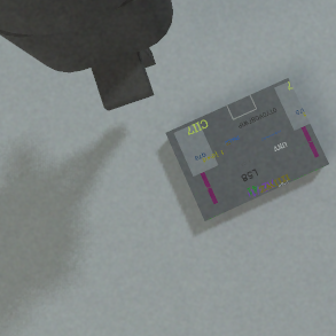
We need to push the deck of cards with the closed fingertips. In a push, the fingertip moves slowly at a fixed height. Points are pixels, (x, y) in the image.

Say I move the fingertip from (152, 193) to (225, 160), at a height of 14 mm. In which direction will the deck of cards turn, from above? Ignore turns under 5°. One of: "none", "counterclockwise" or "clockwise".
none
